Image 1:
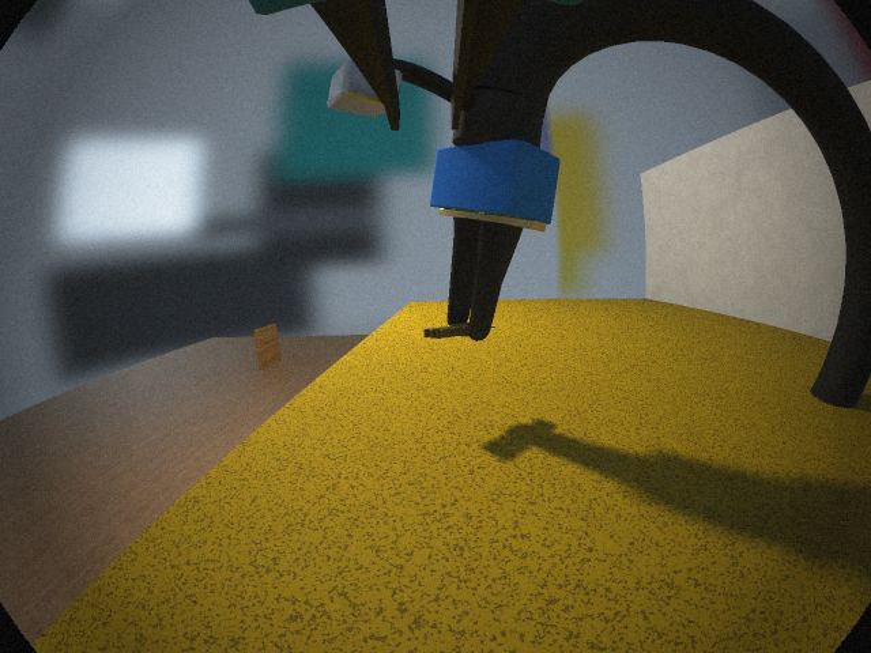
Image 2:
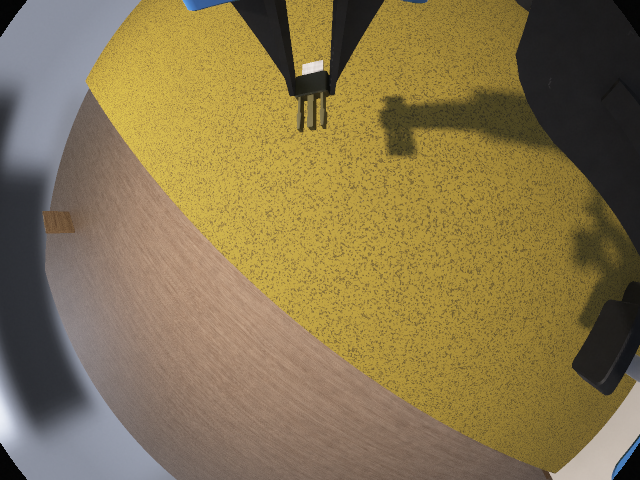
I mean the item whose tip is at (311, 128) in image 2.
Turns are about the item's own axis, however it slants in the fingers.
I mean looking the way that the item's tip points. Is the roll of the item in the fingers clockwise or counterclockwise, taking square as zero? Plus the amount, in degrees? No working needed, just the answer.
clockwise, 19°

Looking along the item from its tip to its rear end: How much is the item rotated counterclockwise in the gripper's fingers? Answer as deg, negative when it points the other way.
19
